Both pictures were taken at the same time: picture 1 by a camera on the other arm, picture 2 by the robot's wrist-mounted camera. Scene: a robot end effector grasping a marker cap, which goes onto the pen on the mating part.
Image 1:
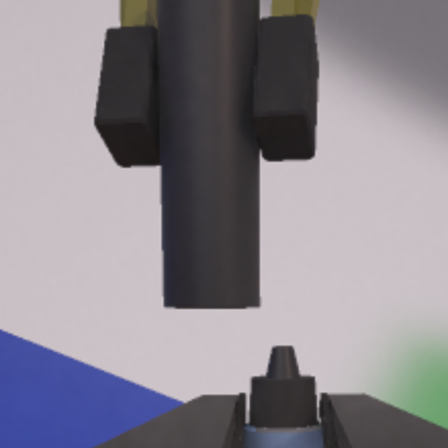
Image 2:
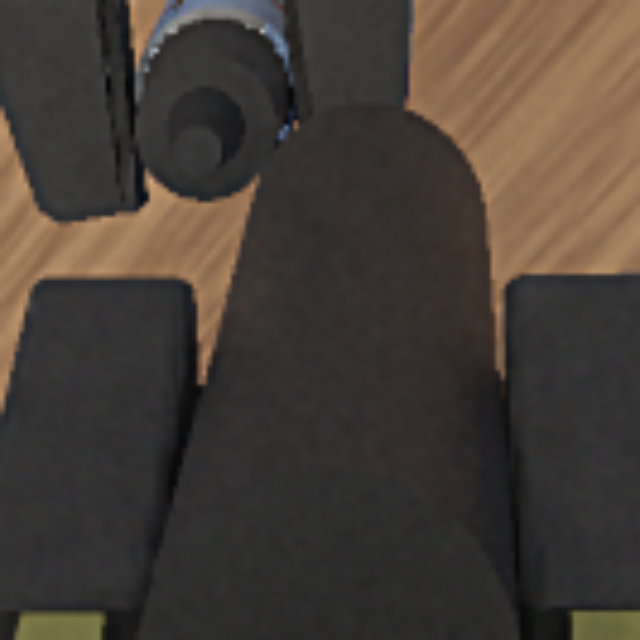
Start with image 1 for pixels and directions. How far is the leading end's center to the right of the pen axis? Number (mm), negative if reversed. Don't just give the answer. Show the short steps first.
Leading end at x=212, y=308, pen at x=282, y=346
Gap along the axis ≈ 6.3 mm
Pushed straight on, it lands at x=212, y=345
Its miss has a component of 69.8 px to the left
Scale that way ≈ 6.06 px/mm
Offset = 69.8 / 6.06 = 11.5 mm
Answer: -11.5
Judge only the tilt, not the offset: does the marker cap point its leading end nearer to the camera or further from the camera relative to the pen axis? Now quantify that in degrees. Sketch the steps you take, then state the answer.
If it were straight, the marker cap would be seen about 90° from end-on
It's seen about 90° from end-on
Its rear end leans 90 - 90 = 0°
Answer: 0 deg
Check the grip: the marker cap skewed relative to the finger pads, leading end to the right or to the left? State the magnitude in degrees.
Left, 1 deg
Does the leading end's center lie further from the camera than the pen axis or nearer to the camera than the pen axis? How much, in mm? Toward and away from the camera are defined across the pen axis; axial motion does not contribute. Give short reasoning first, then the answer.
Image 1: leading end at x=212, y=308, pen at x=282, y=346
Image 2: leading end at x=368, y=224, pen at x=197, y=151
Let g be the gap along the axis, d the offset away from image 1's camera, and s the offset to the right in image 1
s ≈ -11.5 mm
In image 1 it looks 6.5 mm out along the axis: 1.0 g + 0.04 d = 6.5
In image 2 it looks 0.8 mm out along the axis: 0.33 g + 0.82 d + 0.46 s = 0.8
Solving: g = 6.3 mm, d = 4.9 mm
Answer: Further, 4.9 mm
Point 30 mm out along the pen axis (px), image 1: x=281, y=154
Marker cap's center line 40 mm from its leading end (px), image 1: x=208, y=53
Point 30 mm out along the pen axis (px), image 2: x=135, y=340
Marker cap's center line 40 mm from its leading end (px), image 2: x=339, y=554
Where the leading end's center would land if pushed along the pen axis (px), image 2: x=370, y=190
